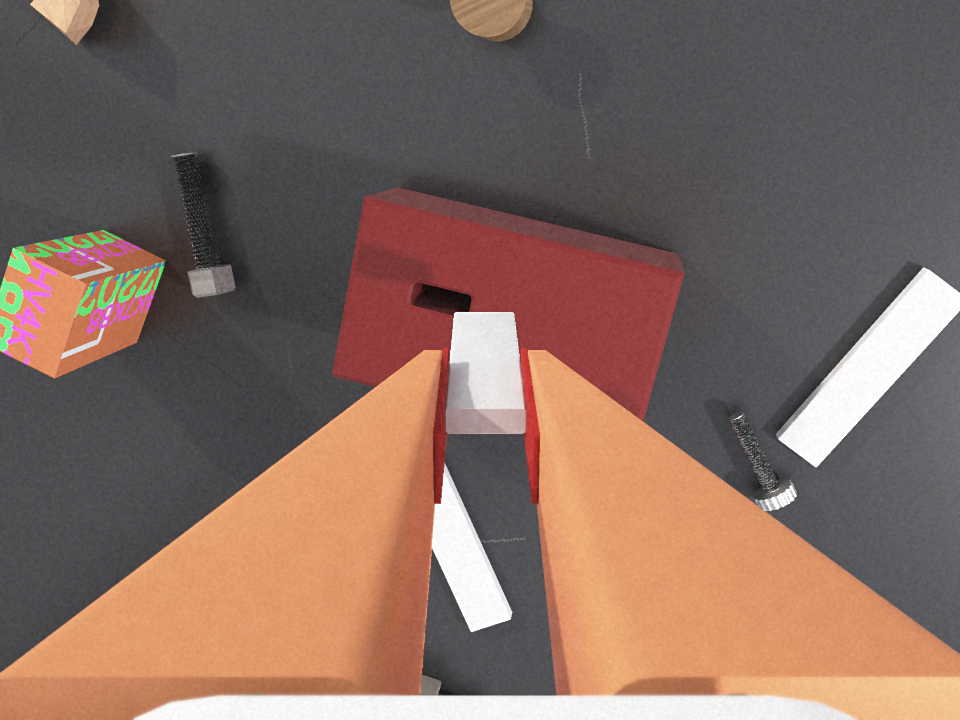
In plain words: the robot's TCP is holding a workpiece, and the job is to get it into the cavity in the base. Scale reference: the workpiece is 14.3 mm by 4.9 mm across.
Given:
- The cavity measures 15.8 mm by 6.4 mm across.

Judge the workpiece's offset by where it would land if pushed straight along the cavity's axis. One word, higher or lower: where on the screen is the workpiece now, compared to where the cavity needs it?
lower

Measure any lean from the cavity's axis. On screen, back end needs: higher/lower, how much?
Higher, 5°

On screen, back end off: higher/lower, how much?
Lower, 5°

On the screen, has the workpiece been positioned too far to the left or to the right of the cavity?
It has been positioned too far to the right.

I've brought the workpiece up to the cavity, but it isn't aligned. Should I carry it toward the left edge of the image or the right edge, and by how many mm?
The left edge, 14.8 mm

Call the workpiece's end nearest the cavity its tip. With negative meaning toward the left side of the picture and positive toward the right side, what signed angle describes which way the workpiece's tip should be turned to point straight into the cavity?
+9°

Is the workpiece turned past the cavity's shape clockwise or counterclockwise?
counterclockwise

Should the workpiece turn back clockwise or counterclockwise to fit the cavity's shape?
clockwise

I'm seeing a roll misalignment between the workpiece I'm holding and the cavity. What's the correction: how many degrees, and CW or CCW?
12° CW
